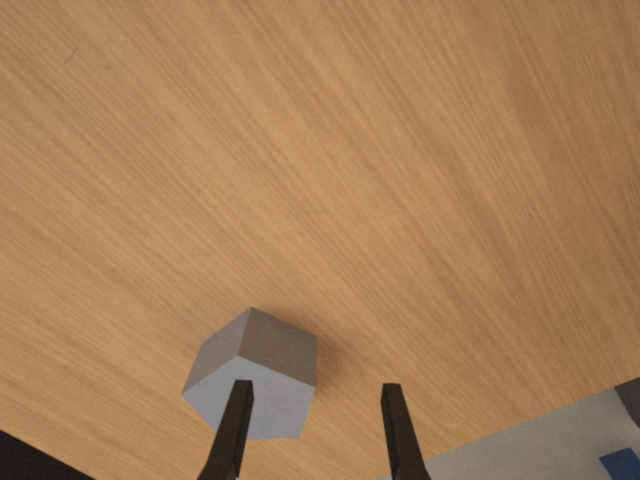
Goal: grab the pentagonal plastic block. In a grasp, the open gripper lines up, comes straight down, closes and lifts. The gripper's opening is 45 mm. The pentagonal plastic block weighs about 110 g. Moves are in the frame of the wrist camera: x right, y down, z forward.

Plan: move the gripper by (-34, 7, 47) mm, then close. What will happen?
The fingers miss it, and close on air.
